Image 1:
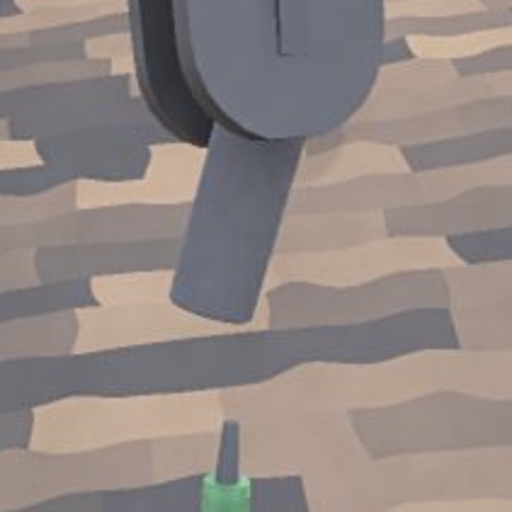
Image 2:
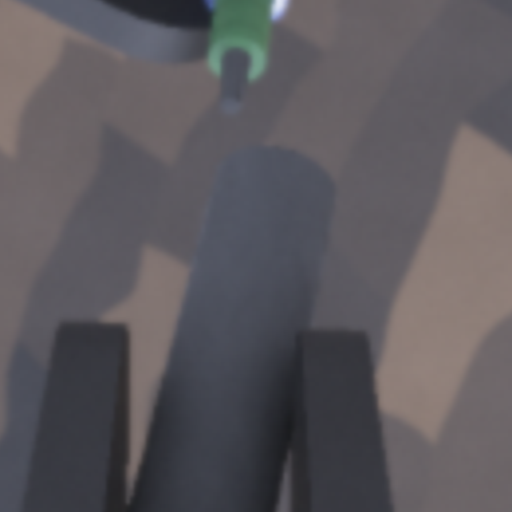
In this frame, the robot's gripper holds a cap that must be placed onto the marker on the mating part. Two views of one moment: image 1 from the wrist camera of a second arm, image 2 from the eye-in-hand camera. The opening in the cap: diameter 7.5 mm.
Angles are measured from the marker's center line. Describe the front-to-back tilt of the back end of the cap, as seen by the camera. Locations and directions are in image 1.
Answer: Leaning toward the camera
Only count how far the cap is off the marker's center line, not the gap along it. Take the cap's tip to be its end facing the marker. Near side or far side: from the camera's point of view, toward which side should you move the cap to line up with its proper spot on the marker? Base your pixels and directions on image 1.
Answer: Near side
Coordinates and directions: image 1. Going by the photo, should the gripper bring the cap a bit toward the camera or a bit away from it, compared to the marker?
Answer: A bit toward the camera, 4 mm.
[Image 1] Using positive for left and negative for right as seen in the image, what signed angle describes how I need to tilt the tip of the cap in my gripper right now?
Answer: -12°
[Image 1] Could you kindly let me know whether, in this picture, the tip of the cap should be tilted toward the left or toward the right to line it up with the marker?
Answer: The tip should be tilted toward the right.
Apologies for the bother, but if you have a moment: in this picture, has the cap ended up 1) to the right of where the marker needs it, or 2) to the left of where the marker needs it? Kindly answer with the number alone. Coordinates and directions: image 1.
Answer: 2
